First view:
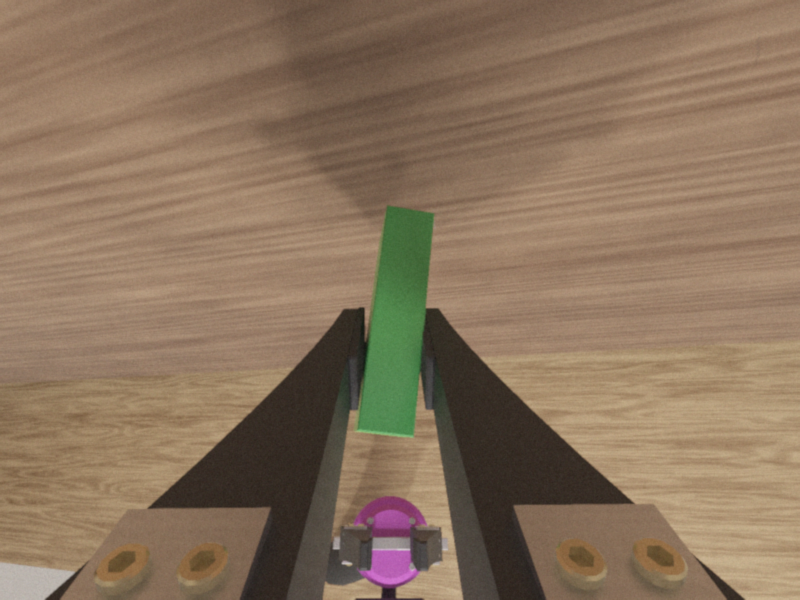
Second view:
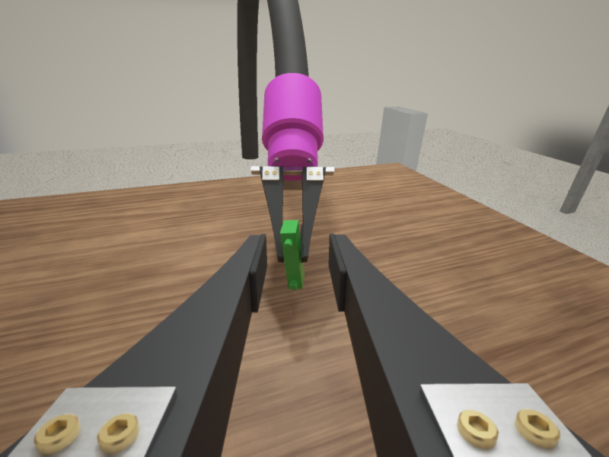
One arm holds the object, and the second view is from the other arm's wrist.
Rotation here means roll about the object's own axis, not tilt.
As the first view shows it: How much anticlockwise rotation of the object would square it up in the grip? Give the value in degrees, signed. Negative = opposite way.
7

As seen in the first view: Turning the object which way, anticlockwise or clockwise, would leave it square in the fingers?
anticlockwise

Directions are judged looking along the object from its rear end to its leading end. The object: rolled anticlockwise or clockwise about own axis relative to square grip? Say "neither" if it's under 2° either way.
clockwise
